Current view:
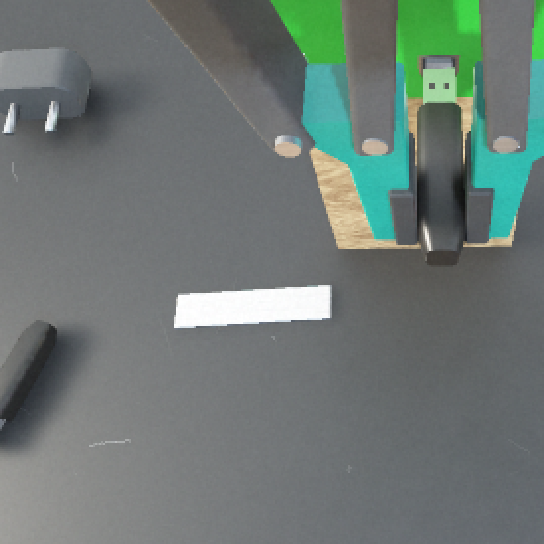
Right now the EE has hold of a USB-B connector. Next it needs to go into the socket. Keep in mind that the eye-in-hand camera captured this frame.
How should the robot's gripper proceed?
It's lined up and straight, so slide it straight in.
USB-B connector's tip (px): (439,78)
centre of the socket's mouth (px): (439,68)
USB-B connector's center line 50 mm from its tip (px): (442,254)
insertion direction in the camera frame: [-0.01, -0.90, 0.45]
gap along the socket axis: 3.1 mm
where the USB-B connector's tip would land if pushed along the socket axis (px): (439,68)
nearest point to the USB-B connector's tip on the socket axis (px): (439,78)
